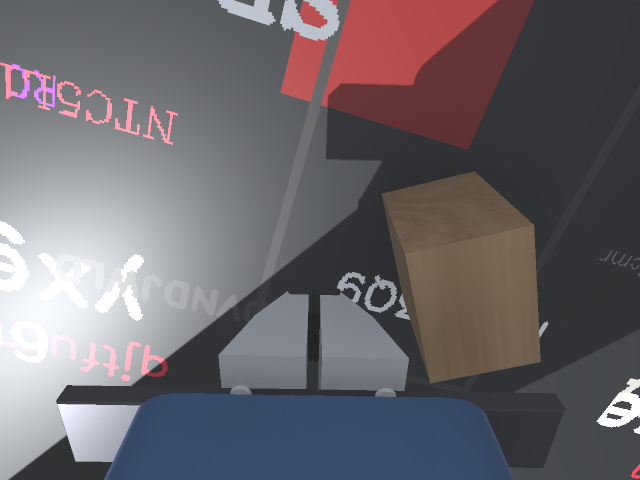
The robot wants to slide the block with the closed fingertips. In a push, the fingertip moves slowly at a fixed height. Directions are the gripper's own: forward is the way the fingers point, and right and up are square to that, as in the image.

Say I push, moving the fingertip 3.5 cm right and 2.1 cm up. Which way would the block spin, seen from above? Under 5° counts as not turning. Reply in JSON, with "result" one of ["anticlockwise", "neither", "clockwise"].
{"result": "clockwise"}
